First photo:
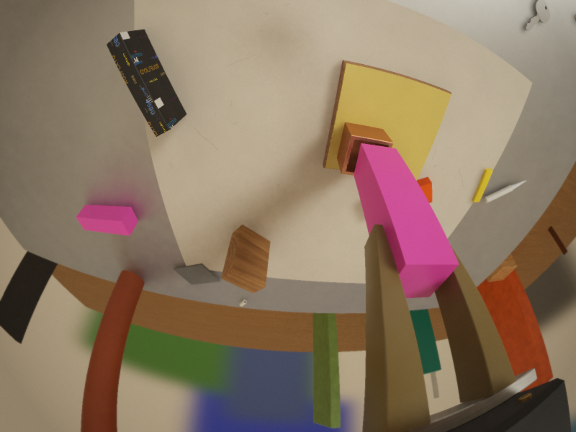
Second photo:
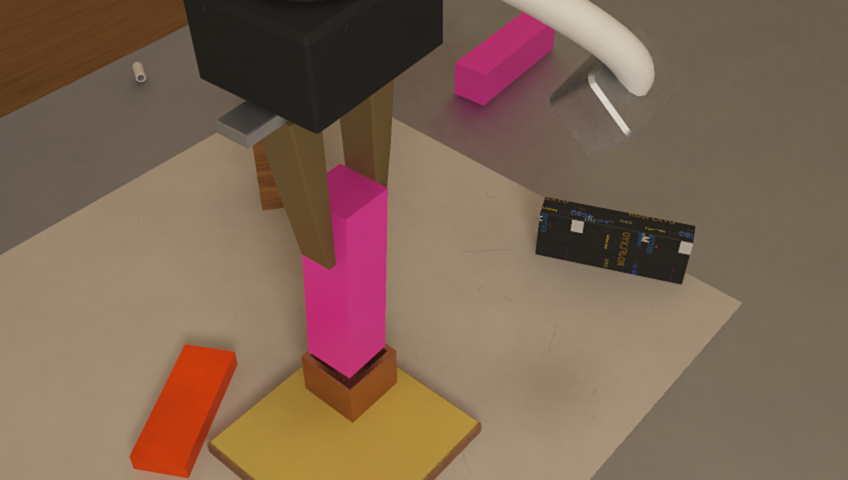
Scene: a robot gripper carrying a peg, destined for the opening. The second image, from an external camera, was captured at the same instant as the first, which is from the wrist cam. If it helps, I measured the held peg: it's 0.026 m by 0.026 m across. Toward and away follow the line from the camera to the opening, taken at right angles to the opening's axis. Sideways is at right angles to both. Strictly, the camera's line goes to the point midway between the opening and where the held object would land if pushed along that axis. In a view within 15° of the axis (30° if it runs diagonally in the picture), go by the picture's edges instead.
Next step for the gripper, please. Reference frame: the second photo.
Swing the peg's rear end 2 degrees left, pivoting on its tip. Roll it 3 degrees clockwise, as seen from its rear end. Move the peg 1 mm right and 4 mm to the far side. Then push it straight in.
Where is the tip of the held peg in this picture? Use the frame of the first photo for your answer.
(374, 162)
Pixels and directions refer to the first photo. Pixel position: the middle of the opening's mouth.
(367, 158)
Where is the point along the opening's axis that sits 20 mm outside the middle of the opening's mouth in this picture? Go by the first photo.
(374, 173)
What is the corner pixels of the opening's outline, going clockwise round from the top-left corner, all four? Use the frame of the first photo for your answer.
(354, 140), (388, 146), (377, 175), (346, 171)
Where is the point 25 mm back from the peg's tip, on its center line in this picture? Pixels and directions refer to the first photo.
(383, 182)
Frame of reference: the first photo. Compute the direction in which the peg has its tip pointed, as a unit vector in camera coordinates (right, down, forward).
[0.07, -0.67, 0.74]
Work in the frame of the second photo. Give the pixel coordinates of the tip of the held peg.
(346, 348)
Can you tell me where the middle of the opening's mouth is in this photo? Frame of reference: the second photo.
(348, 352)
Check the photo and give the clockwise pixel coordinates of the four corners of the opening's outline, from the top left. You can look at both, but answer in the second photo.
(310, 355), (348, 324), (386, 350), (349, 382)
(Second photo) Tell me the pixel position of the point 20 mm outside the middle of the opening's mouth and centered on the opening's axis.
(346, 325)
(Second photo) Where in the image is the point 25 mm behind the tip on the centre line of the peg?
(346, 312)
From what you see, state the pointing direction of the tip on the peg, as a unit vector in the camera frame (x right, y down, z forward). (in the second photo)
[-0.04, 0.74, 0.67]
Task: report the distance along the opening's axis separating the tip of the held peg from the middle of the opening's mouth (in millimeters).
8
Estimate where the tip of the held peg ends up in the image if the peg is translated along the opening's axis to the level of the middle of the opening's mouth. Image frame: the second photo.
(347, 359)
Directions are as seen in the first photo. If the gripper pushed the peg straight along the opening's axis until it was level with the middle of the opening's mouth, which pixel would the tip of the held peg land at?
(371, 156)
